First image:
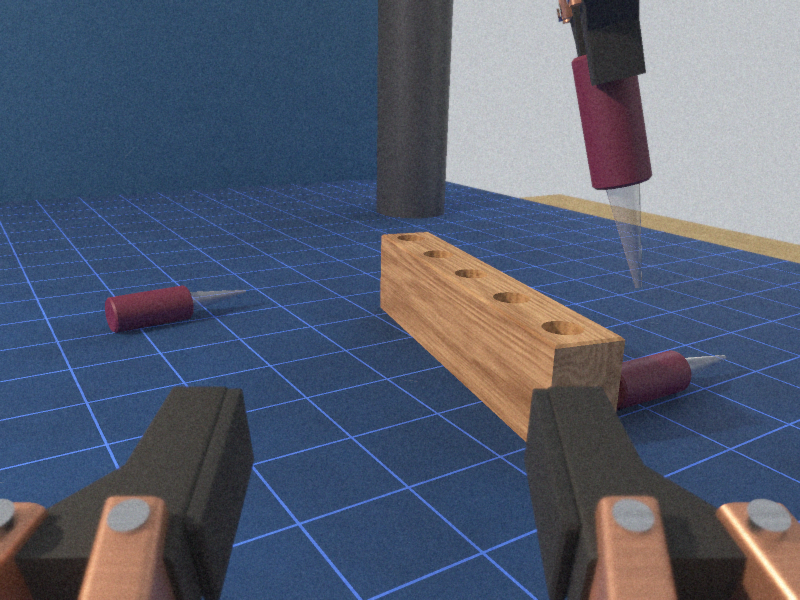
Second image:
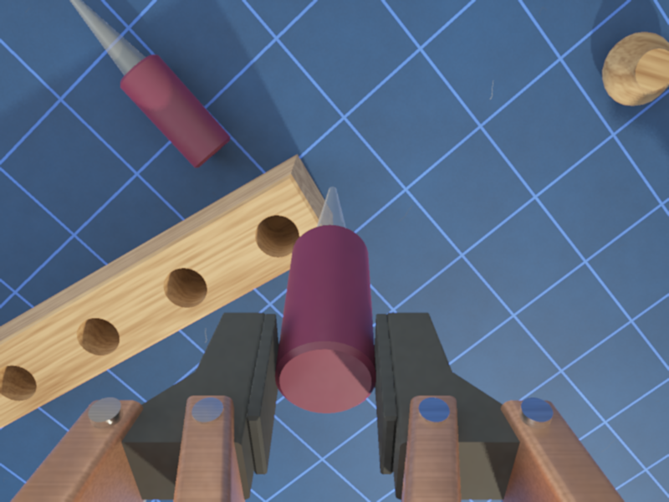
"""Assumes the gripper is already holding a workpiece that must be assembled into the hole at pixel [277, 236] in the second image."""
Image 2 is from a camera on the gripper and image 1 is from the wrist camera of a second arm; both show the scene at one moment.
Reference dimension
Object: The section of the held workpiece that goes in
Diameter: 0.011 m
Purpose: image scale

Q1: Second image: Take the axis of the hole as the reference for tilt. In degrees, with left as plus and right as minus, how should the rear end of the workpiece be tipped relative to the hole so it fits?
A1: -1.7°

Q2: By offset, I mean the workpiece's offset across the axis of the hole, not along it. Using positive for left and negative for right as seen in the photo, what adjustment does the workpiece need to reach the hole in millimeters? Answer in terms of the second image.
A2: +19.5 mm

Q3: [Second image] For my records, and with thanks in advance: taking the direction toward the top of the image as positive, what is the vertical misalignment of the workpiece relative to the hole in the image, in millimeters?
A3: +21.8 mm

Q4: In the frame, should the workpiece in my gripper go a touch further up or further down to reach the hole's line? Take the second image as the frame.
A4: down

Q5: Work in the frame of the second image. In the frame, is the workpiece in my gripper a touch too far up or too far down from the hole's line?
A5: up

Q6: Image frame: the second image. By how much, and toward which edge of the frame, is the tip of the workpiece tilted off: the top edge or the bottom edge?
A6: 15.0° toward the top edge

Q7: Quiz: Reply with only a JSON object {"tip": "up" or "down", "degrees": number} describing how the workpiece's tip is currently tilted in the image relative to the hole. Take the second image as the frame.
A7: {"tip": "up", "degrees": 15.0}
